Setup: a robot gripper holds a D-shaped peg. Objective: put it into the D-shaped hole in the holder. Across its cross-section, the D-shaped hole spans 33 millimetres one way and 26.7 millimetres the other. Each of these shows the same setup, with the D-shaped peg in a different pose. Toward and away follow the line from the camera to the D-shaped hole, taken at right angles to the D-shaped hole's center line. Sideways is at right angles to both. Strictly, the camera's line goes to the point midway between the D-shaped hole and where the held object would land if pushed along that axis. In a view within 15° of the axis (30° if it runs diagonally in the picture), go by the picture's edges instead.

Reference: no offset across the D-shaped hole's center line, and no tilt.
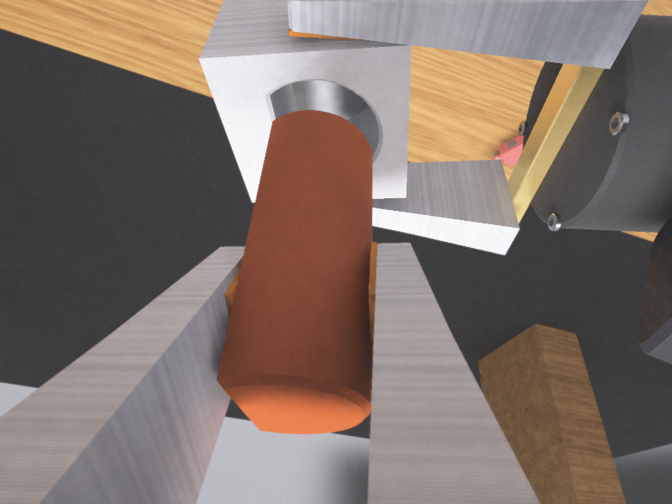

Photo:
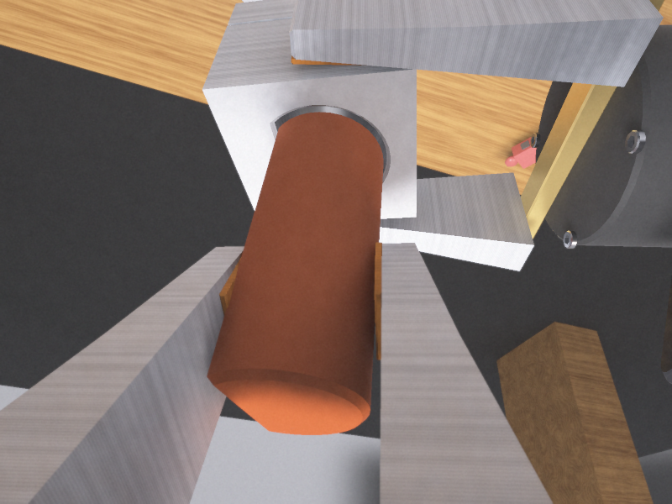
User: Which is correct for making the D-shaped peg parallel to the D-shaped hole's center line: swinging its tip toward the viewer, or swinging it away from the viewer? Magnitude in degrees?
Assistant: 1.0° toward
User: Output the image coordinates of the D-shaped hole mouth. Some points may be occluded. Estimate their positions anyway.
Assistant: (324, 162)
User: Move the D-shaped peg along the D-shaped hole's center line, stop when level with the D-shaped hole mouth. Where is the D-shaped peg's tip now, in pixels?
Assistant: (326, 156)
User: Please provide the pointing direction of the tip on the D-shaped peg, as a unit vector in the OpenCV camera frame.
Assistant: [0.09, -0.79, 0.61]

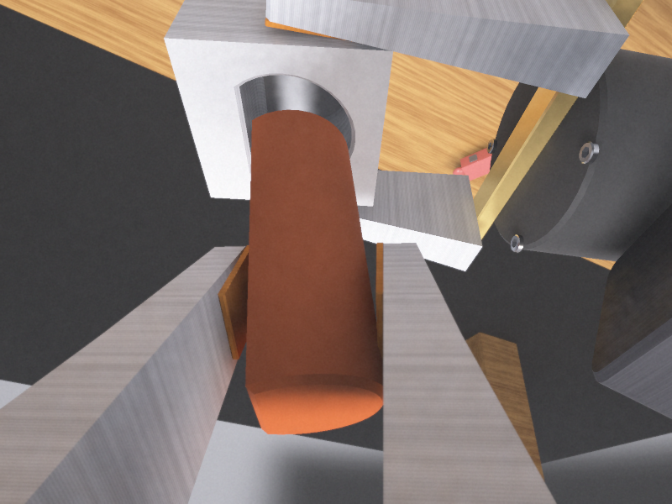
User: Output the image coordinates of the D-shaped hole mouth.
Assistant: (286, 136)
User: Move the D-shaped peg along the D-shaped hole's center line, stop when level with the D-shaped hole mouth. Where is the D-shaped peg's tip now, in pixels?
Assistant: (292, 148)
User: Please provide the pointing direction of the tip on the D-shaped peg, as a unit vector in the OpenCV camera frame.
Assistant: [-0.10, -0.81, 0.58]

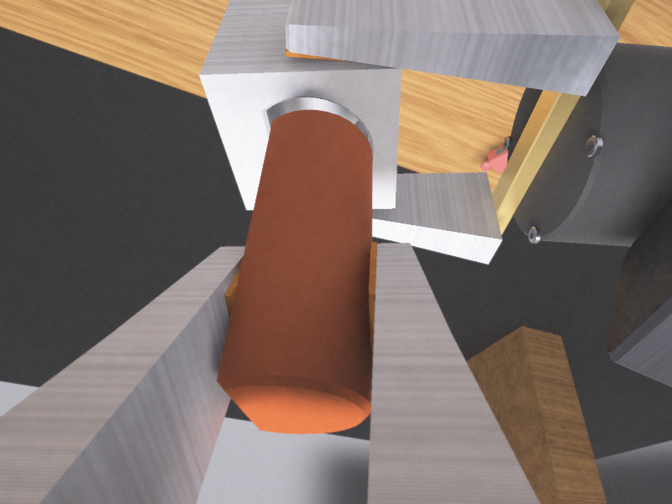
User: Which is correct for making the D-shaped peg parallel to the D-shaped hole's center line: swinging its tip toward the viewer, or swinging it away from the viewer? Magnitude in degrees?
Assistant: 0.3° away
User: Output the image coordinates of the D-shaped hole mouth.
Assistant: (311, 151)
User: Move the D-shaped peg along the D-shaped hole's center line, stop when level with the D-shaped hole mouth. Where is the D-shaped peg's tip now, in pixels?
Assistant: (317, 134)
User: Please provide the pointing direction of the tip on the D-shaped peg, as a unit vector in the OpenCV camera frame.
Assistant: [0.04, -0.81, 0.59]

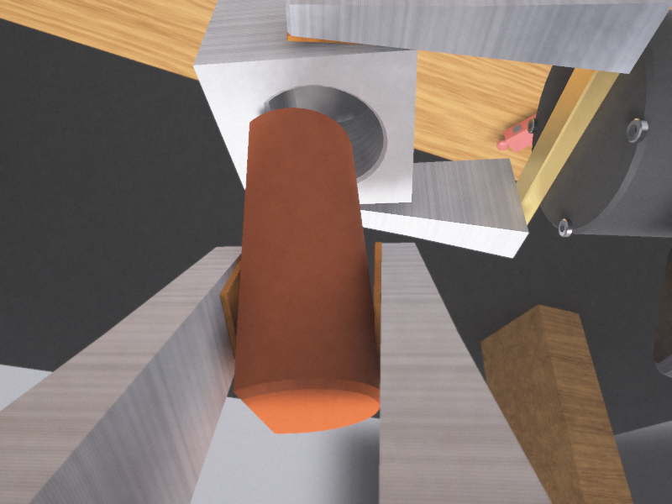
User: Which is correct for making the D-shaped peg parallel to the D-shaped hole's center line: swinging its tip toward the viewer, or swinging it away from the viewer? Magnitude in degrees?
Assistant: 1.6° toward
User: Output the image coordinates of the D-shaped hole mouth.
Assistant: (318, 144)
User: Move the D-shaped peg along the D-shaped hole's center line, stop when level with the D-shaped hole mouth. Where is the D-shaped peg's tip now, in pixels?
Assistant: (295, 146)
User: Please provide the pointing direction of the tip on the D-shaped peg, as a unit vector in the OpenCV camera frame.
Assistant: [-0.08, -0.82, 0.56]

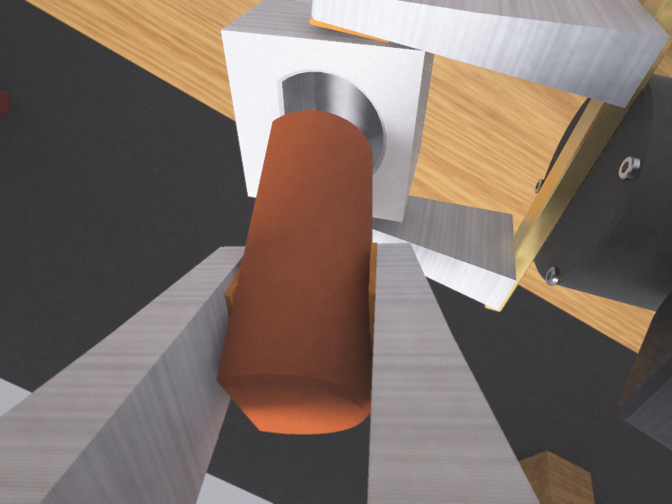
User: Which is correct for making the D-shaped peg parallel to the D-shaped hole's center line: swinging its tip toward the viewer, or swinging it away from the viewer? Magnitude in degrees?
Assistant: 3.7° away
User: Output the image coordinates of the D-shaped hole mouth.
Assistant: (321, 136)
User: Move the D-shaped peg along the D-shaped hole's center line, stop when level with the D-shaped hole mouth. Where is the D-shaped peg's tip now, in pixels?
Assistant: (322, 144)
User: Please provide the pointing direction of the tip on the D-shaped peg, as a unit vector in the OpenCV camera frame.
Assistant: [0.04, -0.80, 0.59]

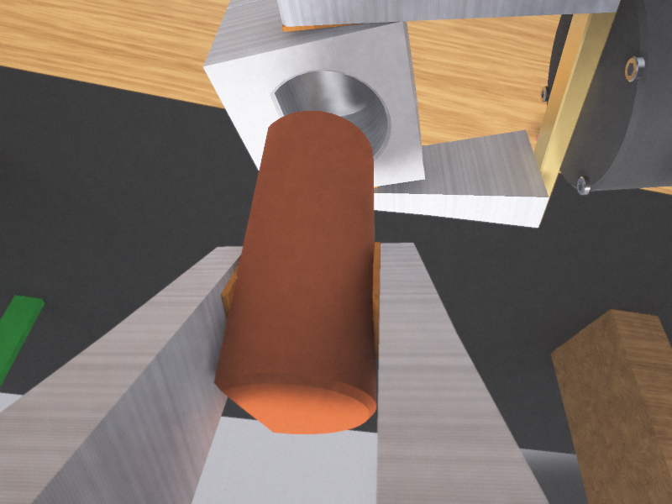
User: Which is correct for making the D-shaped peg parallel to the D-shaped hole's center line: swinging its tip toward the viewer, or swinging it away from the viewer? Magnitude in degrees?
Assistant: 0.4° toward
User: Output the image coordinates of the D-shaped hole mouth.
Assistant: (326, 129)
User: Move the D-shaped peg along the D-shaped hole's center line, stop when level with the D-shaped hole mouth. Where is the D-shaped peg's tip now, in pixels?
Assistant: (319, 130)
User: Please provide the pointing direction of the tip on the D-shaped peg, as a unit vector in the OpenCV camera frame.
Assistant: [0.03, -0.80, 0.60]

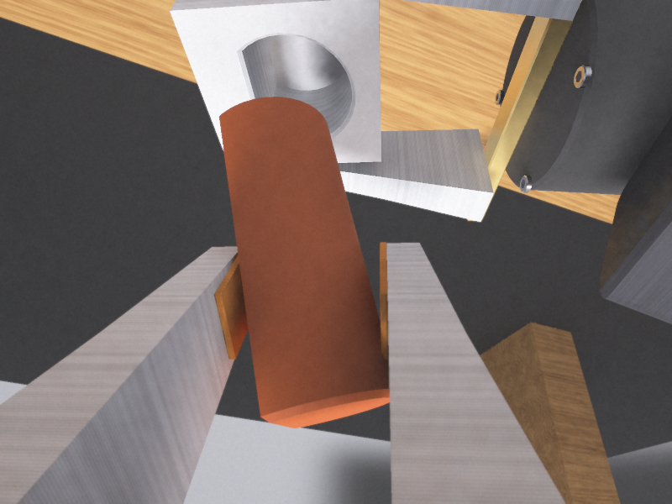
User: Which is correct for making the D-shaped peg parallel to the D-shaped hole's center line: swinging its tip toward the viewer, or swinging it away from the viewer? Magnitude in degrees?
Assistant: 7.3° away
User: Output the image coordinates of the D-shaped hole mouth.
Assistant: (290, 97)
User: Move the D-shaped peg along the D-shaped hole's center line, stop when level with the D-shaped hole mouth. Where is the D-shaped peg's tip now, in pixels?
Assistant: (278, 92)
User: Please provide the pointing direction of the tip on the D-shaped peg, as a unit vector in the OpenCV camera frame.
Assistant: [-0.22, -0.89, 0.41]
